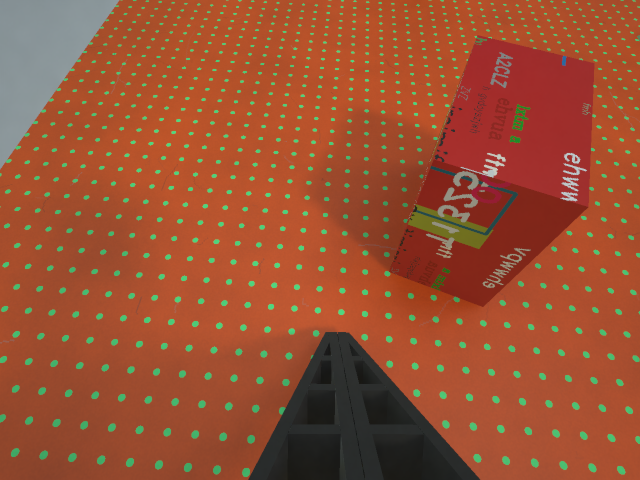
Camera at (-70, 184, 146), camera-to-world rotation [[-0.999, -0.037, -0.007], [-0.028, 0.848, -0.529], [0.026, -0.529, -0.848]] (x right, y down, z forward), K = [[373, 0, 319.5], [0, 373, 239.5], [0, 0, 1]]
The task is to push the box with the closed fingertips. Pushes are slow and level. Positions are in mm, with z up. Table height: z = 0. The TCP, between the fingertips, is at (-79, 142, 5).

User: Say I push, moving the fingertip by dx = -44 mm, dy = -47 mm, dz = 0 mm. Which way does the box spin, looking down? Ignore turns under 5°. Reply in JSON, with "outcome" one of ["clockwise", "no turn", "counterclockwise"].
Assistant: {"outcome": "no turn"}
